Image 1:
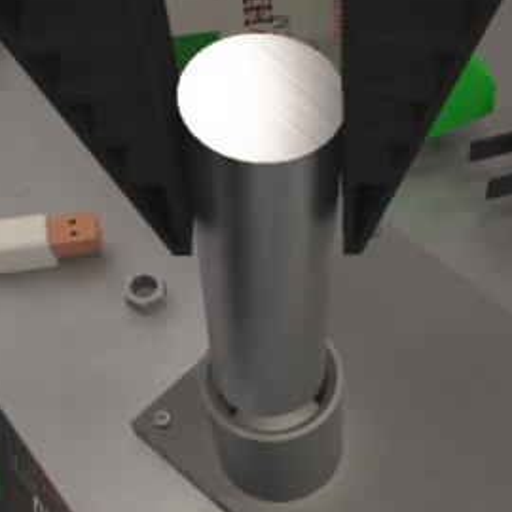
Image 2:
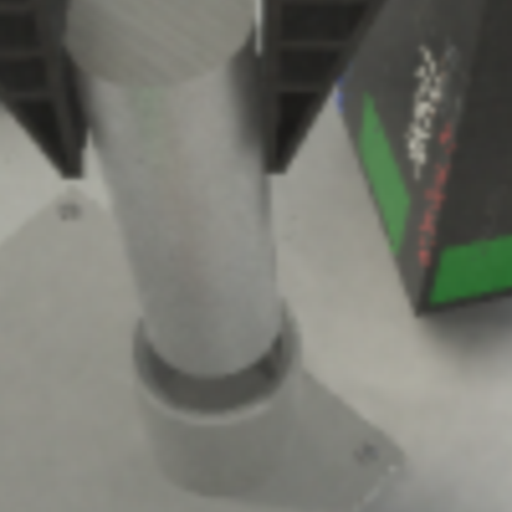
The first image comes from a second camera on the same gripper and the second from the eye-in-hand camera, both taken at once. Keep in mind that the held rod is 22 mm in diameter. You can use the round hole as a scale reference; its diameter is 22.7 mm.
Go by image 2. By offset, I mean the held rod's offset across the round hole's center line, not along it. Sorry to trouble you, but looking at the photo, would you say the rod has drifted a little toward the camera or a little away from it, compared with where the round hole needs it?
away
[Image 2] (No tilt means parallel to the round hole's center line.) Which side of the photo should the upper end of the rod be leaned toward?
The right.
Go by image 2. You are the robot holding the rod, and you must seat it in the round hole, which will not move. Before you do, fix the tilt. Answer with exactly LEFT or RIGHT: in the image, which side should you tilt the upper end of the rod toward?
RIGHT
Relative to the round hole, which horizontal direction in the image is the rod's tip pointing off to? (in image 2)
Right
